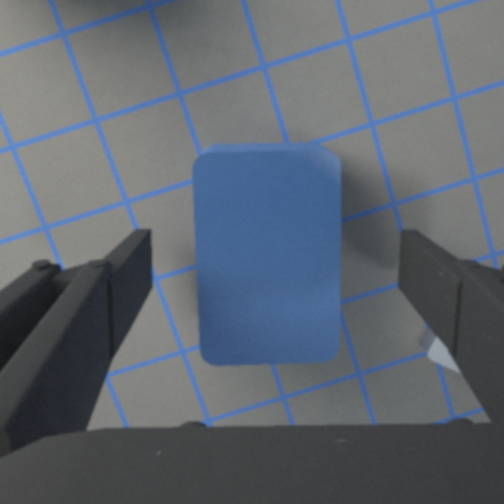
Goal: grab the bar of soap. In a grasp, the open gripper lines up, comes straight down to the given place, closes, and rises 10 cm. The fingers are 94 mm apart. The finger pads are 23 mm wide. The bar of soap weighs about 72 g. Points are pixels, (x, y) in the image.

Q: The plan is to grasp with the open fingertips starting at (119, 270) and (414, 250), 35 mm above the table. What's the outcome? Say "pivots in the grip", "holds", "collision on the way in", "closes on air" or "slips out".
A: closes on air
